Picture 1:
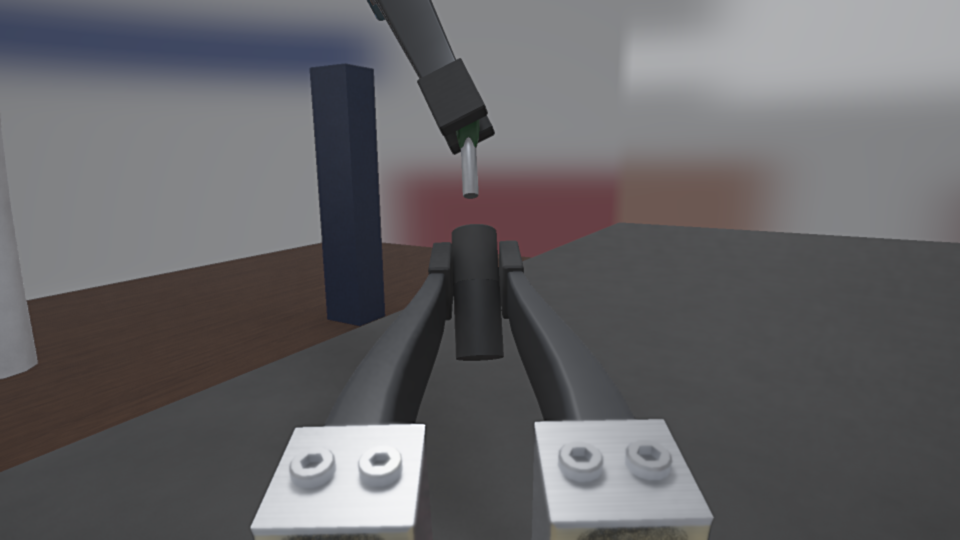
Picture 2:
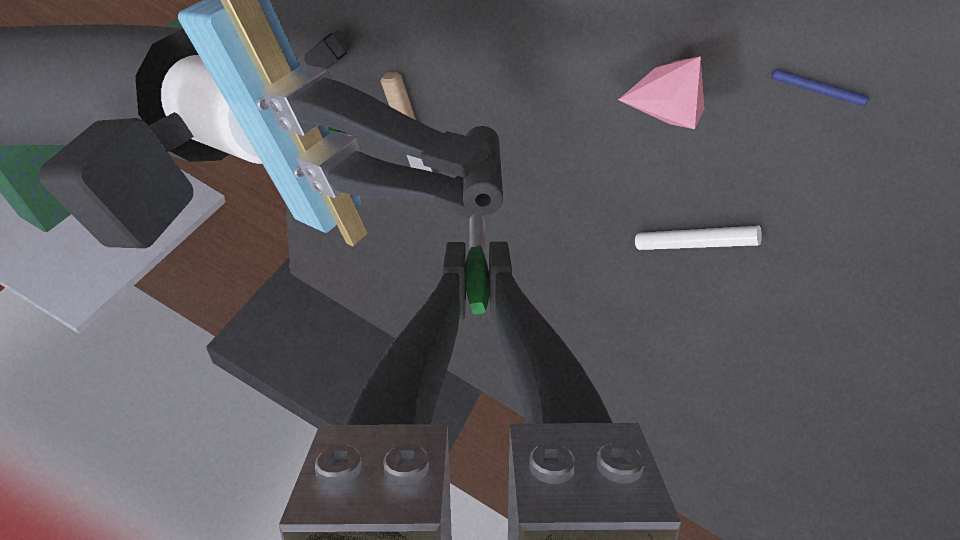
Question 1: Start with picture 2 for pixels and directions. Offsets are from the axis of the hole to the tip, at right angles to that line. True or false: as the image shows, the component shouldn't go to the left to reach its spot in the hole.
True
